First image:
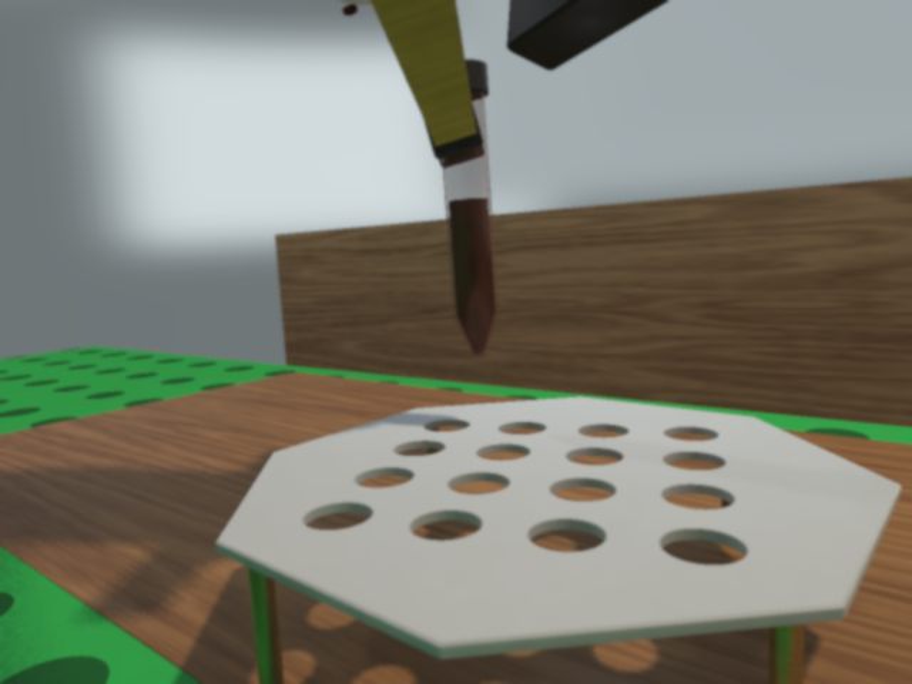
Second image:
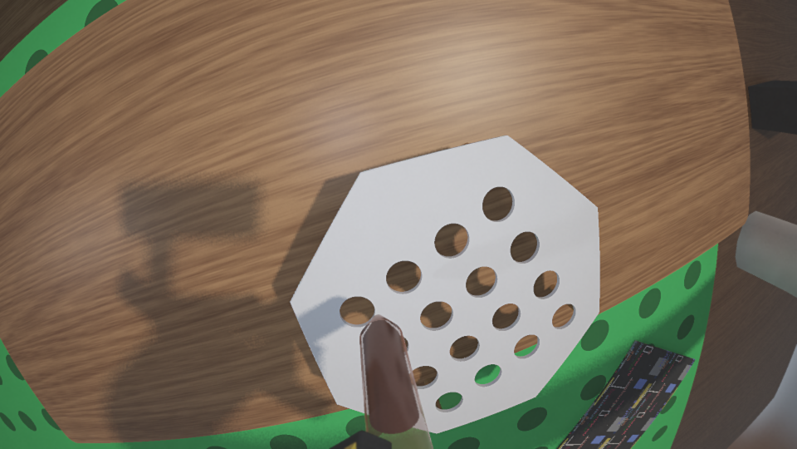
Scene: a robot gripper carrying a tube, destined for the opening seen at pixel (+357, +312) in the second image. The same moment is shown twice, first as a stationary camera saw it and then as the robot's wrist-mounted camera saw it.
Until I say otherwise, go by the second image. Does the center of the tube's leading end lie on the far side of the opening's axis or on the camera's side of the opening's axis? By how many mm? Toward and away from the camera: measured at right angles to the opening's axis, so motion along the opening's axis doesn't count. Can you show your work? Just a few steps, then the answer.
The second image: tip at [378, 318], opening at [357, 312]
The first image: tip at [479, 355], opening at [446, 425]
Let g be the gap along the axis, d the offset away from the second image's camera, and s the offset to the right in the second image
s ≈ 7.5 mm
In the second image it looks 3.0 mm out along the axis: 0.49 g + 0.87 d - 0.04 s = 3.0
In the first image it looks 21.1 mm out along the axis: 0.97 g - 0.16 d - 0.2 s = 21.1
Solving: g = 21.9 mm, d = -8.5 mm
Answer: camera's side, 8.5 mm
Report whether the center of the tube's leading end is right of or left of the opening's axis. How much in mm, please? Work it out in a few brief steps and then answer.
Tip at [378, 318], opening at [357, 312]
Gap along the axis ≈ 22.0 mm
Pushed straight in, it lands at [372, 291]
Its miss has a component of 18.2 px right
Scale that way ≈ 2.43 px/mm
Offset = 18.2 / 2.43 = 7.5 mm
Answer: right, 7.5 mm
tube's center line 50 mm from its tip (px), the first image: [467, 193]
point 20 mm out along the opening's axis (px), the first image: [443, 363]
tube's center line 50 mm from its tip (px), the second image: [395, 424]
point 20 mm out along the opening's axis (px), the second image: [360, 338]
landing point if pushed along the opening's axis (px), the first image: [482, 423]
